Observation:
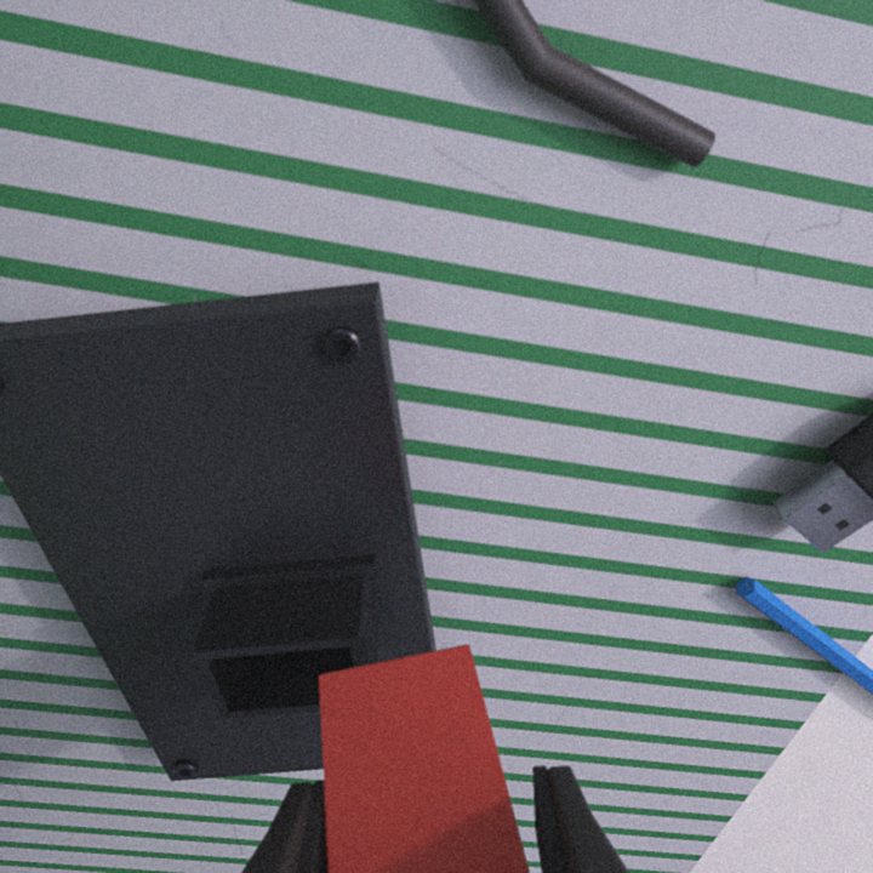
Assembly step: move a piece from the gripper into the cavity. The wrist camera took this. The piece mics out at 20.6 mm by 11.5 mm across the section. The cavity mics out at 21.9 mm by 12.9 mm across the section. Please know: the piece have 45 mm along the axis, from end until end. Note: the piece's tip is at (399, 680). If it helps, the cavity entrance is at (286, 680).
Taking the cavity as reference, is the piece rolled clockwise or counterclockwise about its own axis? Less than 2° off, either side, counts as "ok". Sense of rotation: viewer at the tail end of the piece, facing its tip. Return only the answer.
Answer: ok
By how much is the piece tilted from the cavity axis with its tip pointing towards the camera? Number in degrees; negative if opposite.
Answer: 4
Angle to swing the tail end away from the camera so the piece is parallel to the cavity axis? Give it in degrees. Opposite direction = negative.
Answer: -4
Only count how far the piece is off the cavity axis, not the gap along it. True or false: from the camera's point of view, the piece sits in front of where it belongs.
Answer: True
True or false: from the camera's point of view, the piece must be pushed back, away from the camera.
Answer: True
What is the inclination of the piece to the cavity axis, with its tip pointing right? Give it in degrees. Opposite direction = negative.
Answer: -10
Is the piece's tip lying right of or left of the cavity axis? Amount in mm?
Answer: 16 mm right
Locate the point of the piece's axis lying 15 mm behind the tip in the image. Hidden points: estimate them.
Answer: (416, 787)
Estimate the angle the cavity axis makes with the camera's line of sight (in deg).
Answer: 53
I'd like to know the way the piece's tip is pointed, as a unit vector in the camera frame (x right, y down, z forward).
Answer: [-0.18, -0.60, 0.78]
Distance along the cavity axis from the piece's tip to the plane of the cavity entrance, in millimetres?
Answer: 7 mm
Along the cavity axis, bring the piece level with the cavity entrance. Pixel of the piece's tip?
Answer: (400, 641)
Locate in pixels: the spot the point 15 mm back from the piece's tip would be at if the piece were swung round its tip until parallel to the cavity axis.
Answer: (395, 784)
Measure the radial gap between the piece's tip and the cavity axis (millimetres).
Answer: 20
